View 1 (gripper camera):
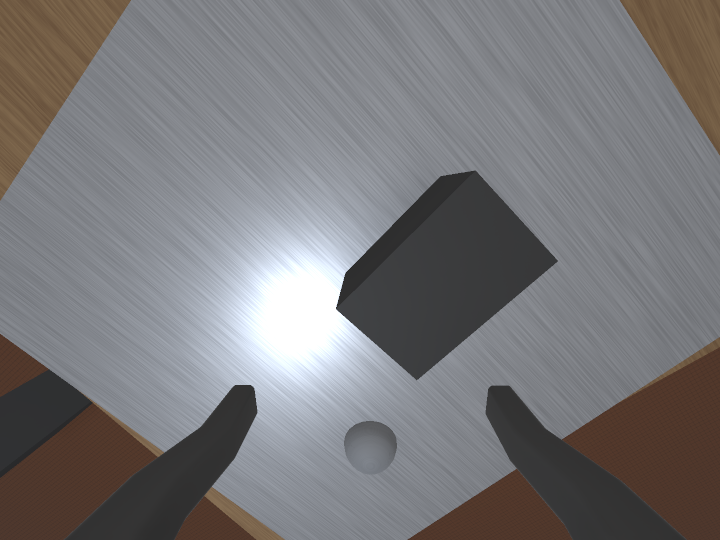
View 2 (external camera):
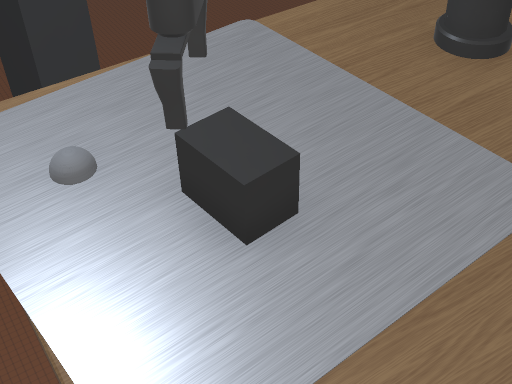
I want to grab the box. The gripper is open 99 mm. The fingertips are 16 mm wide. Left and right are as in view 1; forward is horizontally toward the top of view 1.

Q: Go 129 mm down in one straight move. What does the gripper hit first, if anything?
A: The box
